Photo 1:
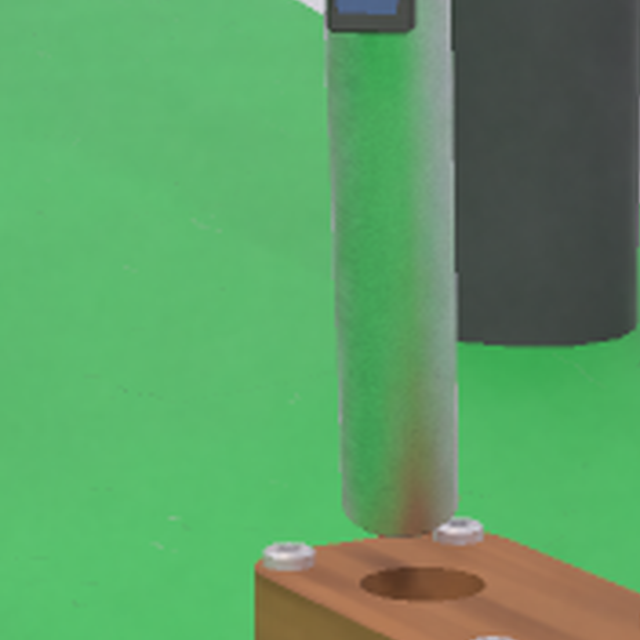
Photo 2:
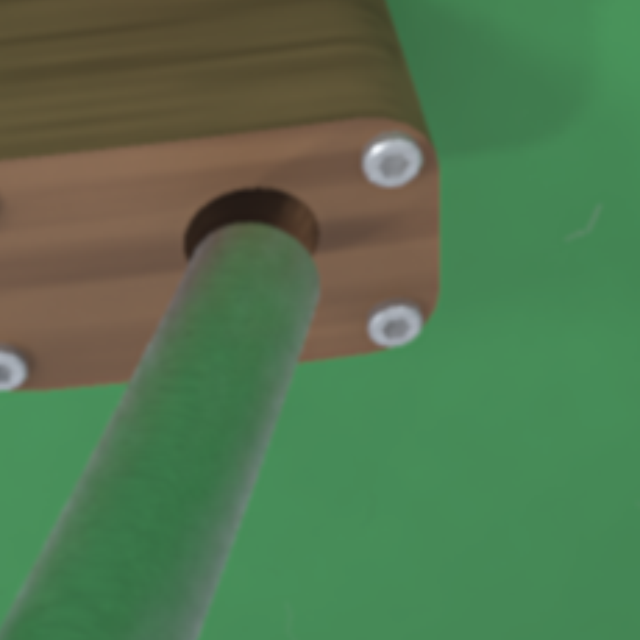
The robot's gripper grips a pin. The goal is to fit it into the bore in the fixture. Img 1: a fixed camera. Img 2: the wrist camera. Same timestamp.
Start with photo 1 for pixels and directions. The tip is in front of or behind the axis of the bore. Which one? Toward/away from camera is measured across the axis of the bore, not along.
in front

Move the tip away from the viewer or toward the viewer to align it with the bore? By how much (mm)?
2 mm away

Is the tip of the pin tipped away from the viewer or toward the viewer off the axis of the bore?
away

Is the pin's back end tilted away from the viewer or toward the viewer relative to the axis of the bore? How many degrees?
21° toward

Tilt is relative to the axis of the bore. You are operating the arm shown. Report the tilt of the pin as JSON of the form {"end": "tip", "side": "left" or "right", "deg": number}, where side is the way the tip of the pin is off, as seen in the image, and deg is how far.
{"end": "tip", "side": "right", "deg": 2}
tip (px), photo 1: [400, 509]
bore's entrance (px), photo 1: [422, 584]
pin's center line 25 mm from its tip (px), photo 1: [396, 333]
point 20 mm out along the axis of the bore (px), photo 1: [424, 422]
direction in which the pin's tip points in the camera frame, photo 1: [0.00, 0.85, 0.52]
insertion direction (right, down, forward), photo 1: [-0.02, 0.98, 0.19]
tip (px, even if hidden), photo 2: [256, 276]
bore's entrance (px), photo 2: [251, 240]
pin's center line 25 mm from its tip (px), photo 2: [200, 410]
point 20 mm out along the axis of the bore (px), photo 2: [269, 366]
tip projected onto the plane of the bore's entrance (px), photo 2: [248, 218]
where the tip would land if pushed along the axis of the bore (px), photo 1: [400, 588]
